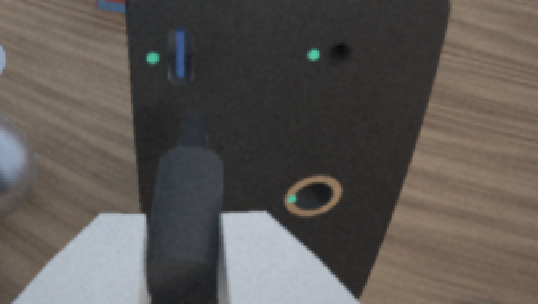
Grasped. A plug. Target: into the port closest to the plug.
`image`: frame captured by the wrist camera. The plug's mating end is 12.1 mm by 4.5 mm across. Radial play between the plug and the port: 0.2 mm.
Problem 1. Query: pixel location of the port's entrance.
(180, 57)
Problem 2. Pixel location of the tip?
(195, 137)
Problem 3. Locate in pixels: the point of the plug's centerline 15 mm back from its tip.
(188, 203)
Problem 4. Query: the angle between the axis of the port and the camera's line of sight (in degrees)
30.9
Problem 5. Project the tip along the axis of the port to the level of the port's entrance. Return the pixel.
(193, 97)
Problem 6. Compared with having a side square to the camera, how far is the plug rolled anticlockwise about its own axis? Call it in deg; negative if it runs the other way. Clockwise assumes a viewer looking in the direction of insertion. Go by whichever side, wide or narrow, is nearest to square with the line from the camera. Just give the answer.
3.8
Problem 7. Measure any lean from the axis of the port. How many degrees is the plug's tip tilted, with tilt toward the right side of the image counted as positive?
5.4°
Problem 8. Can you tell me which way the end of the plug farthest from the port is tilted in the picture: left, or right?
Left
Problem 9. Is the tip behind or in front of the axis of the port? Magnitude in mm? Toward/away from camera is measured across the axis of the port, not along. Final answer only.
9.2 mm behind
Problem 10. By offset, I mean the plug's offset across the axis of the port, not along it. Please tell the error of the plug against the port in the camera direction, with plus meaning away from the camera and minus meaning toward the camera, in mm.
+9.2 mm
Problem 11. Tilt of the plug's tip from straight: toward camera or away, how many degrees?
Toward, 3.3°
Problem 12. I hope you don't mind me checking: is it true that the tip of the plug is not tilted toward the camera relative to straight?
No
